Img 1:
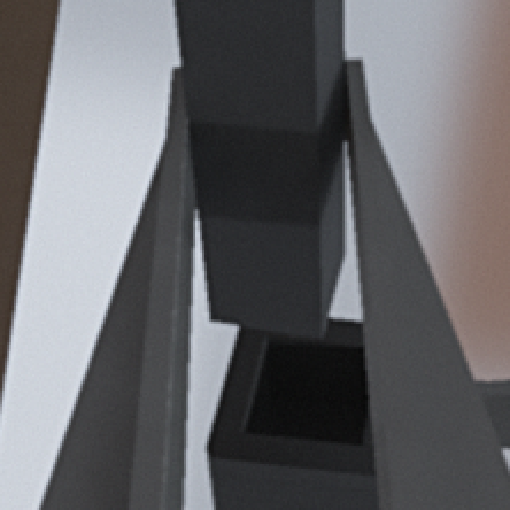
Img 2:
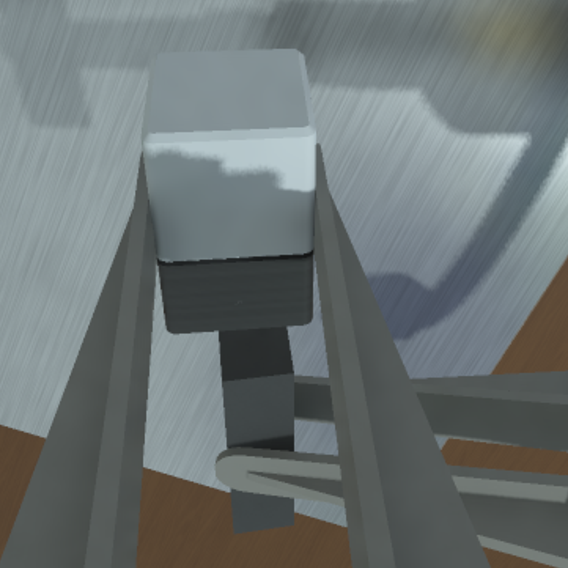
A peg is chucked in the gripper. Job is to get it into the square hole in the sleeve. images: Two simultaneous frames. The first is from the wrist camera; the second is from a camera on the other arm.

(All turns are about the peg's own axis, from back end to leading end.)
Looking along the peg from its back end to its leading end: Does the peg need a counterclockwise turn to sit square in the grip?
Yes
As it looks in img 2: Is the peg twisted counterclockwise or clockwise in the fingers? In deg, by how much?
15° counterclockwise
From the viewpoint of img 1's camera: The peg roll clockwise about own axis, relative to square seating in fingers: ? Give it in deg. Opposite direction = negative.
15
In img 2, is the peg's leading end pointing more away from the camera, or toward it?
Toward
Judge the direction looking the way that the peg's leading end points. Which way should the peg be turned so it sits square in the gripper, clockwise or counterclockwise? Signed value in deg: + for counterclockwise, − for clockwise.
15
